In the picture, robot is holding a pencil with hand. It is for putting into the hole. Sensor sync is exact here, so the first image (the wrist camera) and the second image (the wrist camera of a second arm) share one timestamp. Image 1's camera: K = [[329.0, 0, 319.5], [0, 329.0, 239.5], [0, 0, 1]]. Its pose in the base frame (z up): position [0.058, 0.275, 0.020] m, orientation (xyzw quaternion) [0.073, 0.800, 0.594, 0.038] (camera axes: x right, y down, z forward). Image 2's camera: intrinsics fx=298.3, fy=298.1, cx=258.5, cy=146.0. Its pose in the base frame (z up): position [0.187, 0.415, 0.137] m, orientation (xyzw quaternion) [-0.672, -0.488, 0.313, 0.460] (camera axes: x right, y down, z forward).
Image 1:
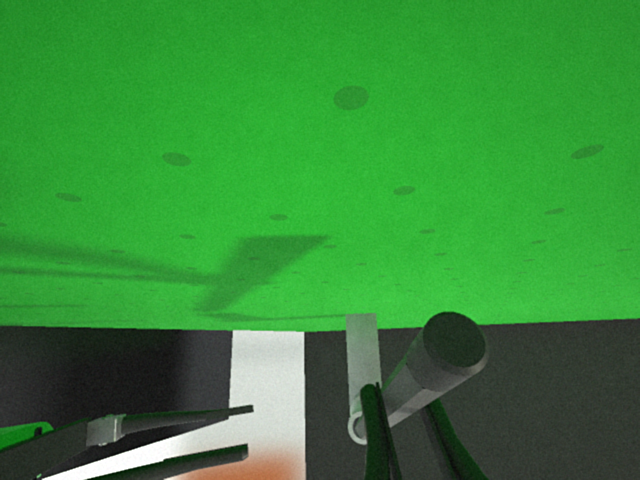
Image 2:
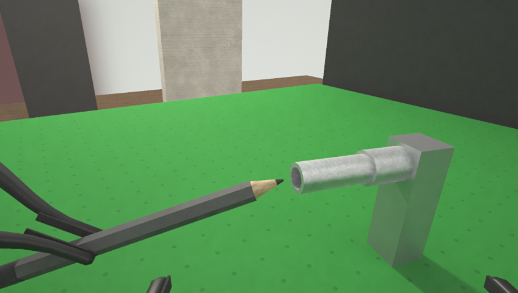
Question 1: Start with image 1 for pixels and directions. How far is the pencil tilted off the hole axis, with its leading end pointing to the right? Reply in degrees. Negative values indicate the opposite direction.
-9
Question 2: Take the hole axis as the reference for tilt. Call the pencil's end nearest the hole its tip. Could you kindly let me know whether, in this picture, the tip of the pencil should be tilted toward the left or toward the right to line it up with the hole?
The tip should be tilted toward the right.
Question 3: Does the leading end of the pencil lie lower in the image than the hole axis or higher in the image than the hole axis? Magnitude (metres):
0.0002 m lower
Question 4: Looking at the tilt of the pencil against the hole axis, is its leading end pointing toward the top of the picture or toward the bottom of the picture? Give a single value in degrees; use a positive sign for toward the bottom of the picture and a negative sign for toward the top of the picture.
18
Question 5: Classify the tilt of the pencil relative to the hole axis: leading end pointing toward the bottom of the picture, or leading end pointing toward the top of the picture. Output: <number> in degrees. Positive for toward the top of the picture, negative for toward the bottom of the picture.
-18
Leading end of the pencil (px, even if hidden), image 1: (362,431)
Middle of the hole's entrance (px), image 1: (362,427)
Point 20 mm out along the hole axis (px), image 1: (361,438)
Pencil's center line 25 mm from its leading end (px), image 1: (367,425)
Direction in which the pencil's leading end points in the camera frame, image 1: [0.00, 0.58, 0.82]
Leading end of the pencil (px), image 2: (283,179)
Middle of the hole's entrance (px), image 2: (296,178)
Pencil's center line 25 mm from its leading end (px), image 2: (235,196)
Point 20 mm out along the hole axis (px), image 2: (258,183)
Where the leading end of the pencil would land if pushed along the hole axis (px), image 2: (296,178)
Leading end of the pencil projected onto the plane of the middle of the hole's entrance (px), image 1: (362,427)
